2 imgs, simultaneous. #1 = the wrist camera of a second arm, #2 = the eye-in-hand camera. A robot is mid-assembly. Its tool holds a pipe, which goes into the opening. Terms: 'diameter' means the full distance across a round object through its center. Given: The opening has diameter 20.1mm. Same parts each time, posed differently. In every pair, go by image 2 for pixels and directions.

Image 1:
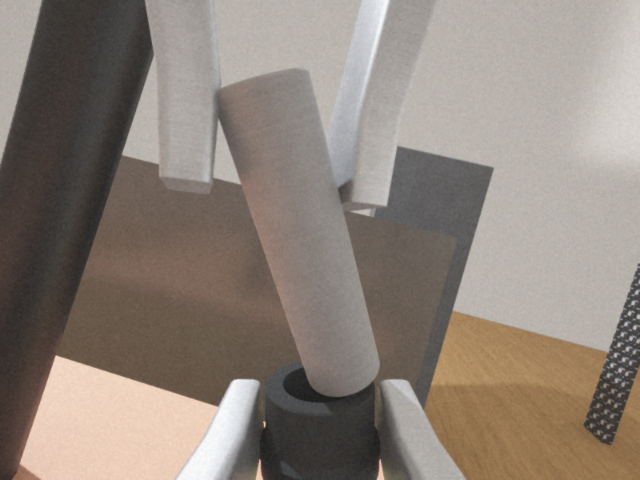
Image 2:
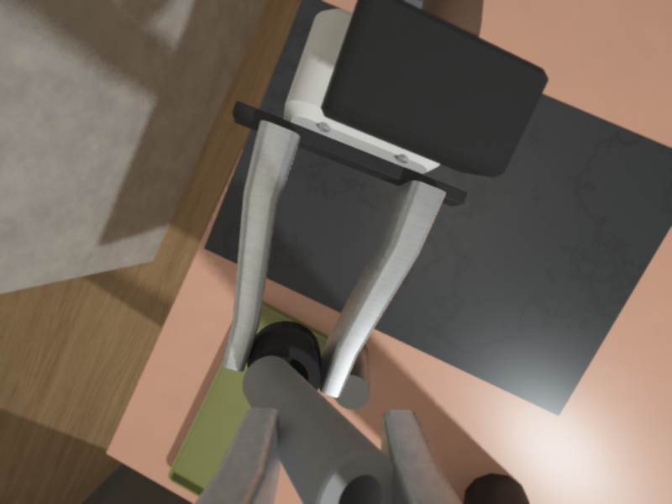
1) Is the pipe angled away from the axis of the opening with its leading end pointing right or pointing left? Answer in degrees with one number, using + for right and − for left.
-18

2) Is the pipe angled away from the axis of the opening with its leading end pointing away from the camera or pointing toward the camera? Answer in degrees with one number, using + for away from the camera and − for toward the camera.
12

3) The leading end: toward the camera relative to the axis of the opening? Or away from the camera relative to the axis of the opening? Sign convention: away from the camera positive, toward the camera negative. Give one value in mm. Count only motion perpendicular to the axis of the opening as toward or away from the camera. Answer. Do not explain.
-2.0
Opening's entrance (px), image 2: (283,380)
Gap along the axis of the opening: 4.4 mm

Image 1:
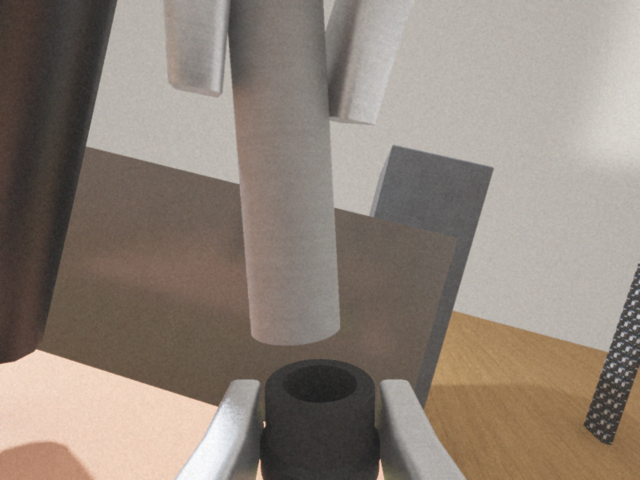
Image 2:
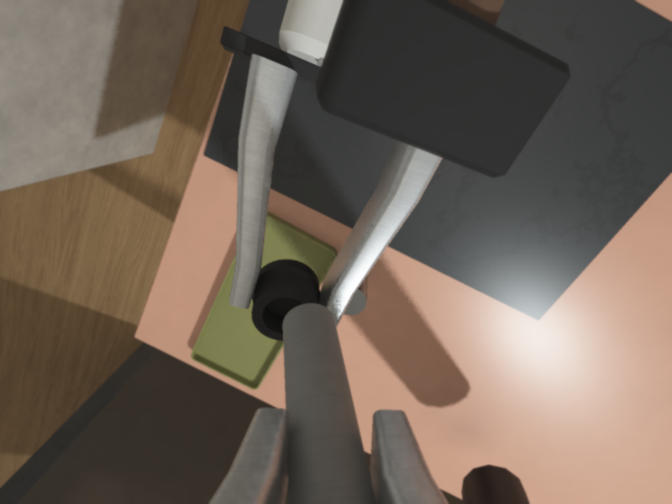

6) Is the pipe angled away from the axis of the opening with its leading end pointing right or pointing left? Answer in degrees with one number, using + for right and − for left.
-3

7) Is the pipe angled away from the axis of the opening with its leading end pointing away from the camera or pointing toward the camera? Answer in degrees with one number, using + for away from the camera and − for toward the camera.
0

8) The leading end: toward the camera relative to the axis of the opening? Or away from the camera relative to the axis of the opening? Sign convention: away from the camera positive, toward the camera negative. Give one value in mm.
-12.3
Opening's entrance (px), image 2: (285,316)
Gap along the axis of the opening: 20.3 mm

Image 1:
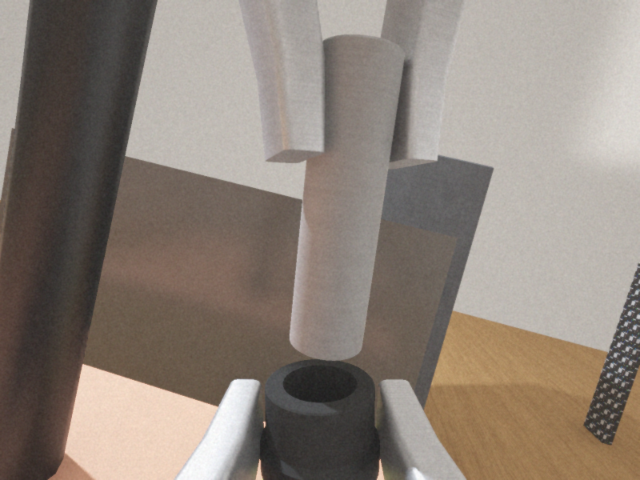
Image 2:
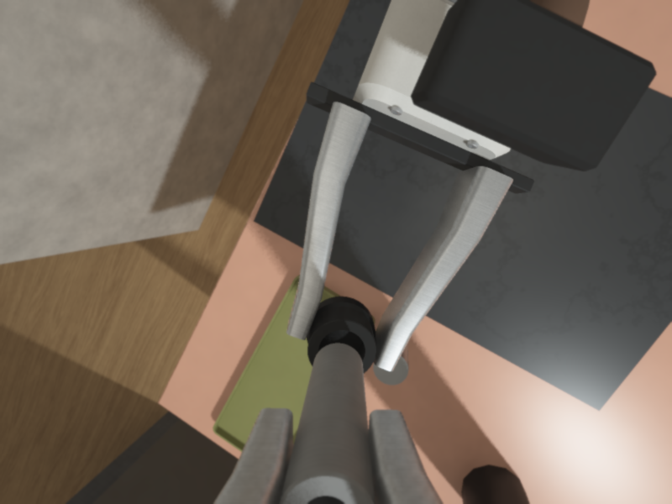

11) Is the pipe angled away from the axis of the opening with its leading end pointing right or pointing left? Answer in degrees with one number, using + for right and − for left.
2

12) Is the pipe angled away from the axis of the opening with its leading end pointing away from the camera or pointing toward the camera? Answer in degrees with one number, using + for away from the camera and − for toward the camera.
9

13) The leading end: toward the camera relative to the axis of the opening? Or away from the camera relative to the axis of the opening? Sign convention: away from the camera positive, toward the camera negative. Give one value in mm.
0.2
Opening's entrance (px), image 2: (341,351)
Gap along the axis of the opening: 11.4 mm

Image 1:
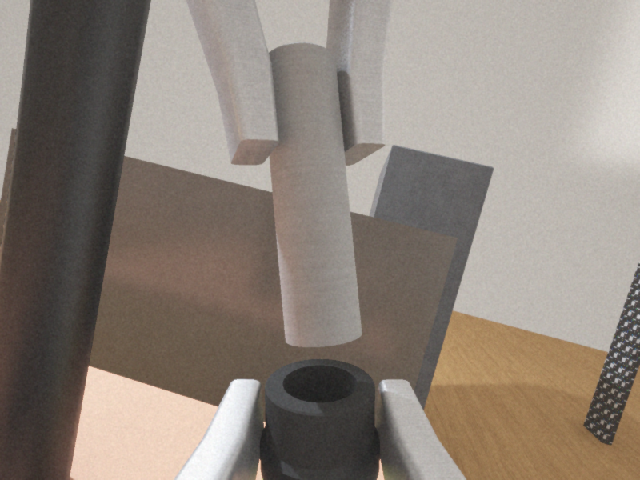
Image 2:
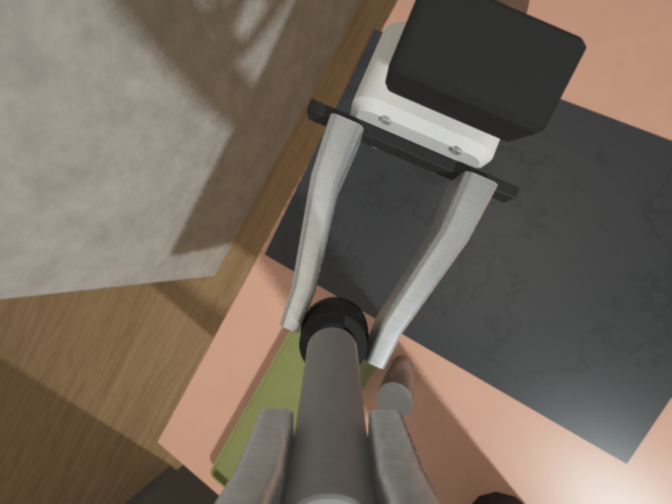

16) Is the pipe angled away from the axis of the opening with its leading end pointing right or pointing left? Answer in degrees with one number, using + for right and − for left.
-3

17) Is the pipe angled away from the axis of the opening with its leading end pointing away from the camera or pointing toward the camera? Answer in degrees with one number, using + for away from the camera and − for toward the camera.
-8

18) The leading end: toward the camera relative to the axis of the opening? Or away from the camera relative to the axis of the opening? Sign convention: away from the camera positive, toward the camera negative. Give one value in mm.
-3.3
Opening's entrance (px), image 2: (332,345)
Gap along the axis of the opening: 14.0 mm
